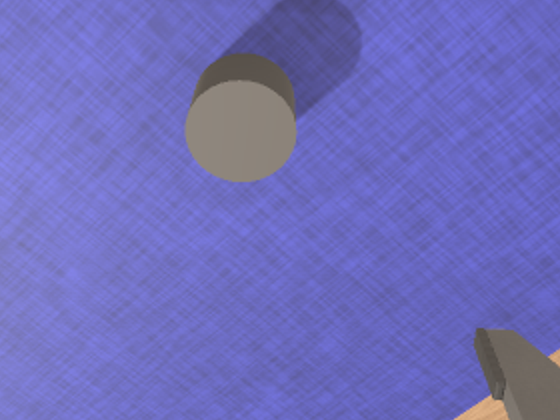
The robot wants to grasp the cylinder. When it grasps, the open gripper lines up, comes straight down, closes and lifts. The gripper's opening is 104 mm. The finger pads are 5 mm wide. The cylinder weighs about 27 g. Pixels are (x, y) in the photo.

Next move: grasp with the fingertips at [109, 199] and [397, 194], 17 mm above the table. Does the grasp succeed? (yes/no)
no
